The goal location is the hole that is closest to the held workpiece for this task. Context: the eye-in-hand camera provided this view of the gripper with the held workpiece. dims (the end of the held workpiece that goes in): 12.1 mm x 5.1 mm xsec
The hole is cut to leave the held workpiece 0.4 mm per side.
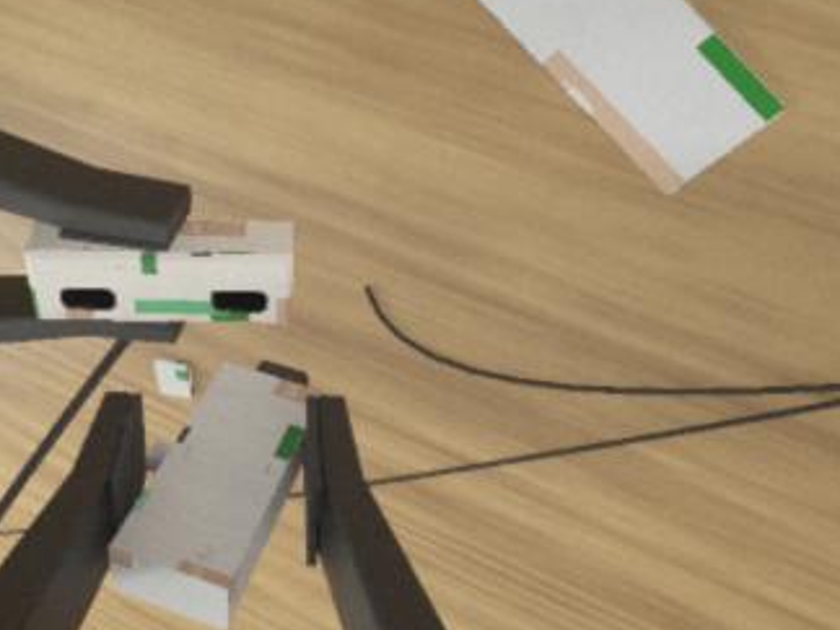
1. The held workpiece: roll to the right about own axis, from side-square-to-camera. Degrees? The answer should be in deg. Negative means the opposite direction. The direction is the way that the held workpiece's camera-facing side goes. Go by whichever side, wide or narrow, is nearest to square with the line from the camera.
-17
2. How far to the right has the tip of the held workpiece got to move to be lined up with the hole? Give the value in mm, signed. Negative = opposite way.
-10.8
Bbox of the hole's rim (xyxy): [213, 291, 267, 311]
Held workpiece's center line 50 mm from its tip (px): (190, 547)
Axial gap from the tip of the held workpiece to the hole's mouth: 21.6 mm
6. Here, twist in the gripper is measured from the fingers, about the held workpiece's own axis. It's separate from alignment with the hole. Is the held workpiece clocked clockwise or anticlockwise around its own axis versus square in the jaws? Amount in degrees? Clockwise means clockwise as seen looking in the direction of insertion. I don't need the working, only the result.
Clockwise, 3°
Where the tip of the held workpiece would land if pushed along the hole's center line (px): (284, 314)
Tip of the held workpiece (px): (284, 373)
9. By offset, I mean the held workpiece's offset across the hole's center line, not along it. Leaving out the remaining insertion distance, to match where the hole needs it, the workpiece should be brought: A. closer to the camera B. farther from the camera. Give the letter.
A
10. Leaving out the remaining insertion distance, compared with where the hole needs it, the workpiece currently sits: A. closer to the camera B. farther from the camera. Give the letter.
B
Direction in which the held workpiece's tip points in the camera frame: [0.35, -0.59, 0.72]
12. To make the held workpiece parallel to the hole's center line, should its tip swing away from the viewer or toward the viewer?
Away
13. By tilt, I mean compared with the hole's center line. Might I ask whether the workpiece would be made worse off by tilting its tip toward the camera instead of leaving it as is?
Yes
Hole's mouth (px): (240, 301)
